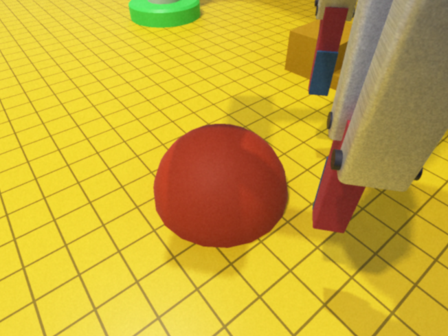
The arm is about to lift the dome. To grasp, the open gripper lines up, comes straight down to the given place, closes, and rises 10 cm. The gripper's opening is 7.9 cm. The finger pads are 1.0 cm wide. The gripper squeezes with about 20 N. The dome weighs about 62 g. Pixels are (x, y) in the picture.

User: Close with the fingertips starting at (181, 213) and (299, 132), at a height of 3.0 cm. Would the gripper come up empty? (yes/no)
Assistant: yes
